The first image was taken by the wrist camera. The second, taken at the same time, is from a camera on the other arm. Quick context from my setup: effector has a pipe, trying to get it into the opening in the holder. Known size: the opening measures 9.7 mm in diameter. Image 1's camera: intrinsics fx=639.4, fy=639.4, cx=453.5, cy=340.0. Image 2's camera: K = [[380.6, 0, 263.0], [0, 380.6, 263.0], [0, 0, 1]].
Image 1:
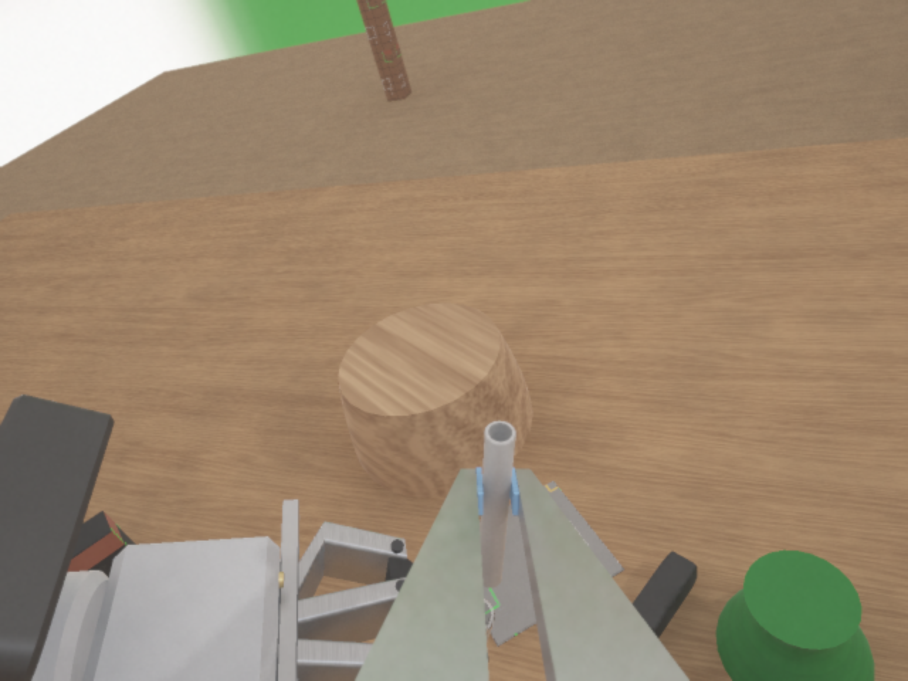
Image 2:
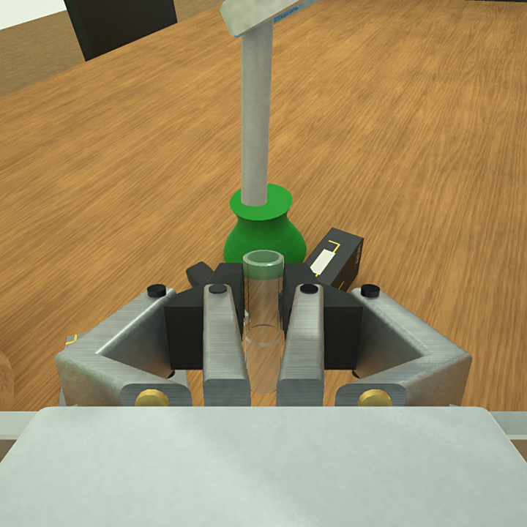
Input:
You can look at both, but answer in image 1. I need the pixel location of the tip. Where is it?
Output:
[489, 576]
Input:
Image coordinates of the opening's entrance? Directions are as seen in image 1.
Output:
[476, 613]
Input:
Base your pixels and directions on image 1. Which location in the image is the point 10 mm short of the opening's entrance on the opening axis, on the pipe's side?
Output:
[481, 596]
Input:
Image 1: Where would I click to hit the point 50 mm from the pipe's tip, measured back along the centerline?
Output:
[496, 478]
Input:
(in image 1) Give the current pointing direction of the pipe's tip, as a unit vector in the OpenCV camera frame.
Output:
[0.00, 0.75, 0.67]
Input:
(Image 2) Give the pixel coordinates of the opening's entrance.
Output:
[263, 256]
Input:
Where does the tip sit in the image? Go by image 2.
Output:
[253, 201]
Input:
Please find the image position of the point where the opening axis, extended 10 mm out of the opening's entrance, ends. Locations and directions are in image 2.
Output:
[263, 224]
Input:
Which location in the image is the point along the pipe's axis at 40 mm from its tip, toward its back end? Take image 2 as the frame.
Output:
[257, 40]
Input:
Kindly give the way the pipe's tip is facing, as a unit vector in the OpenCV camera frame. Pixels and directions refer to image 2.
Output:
[-0.03, 0.85, 0.52]
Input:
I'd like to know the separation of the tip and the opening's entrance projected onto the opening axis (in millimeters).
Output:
16.4 mm
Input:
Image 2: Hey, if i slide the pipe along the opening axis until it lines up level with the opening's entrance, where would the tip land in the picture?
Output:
[254, 254]
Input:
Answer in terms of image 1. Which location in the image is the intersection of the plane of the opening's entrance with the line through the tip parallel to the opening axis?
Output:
[480, 604]
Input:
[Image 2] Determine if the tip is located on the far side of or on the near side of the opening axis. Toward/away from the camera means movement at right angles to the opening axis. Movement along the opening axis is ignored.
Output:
far side
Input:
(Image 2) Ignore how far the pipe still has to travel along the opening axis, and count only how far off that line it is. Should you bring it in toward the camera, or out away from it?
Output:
In toward the camera
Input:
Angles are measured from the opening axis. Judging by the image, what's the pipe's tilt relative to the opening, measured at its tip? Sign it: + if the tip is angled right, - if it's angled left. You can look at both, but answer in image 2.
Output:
-2°
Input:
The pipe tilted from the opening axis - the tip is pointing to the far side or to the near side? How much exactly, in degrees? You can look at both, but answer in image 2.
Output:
far side, 9 deg
